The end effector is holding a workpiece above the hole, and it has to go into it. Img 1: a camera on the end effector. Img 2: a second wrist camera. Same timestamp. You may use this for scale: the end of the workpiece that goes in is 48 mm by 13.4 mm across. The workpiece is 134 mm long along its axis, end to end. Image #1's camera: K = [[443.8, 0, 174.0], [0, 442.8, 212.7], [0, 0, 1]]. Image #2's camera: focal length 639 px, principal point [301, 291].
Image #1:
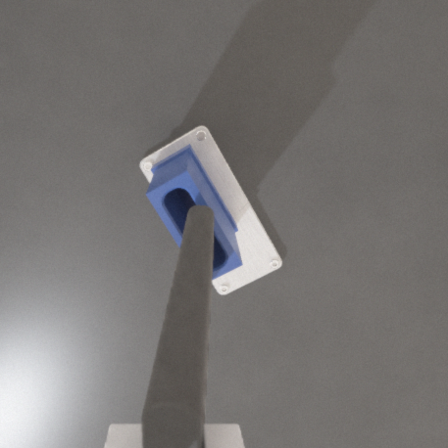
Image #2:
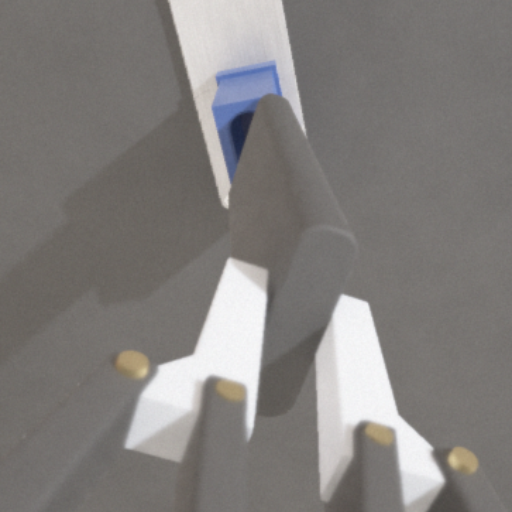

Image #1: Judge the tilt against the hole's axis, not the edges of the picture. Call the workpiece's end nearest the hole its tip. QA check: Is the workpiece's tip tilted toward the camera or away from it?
The tip is tilted 2.0° toward the camera.
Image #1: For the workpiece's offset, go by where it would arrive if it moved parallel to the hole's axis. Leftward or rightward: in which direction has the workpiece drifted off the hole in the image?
Rightward
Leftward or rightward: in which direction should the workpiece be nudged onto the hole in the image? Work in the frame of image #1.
Leftward
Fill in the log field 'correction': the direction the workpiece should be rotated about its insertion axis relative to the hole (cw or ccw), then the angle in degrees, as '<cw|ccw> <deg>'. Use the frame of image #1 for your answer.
ccw 30.7
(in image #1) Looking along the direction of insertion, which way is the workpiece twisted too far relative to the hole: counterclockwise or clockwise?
clockwise
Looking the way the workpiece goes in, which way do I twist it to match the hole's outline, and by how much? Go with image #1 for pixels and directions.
Counterclockwise, 30.7°
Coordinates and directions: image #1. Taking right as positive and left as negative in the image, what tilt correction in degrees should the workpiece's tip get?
-3.7°
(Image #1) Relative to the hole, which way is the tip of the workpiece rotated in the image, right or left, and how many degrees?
Right, 3.7 degrees
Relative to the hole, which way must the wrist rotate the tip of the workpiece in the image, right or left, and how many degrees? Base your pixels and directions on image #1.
Left, 3.7 degrees
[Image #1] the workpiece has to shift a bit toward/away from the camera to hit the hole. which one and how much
toward, 8.8 mm
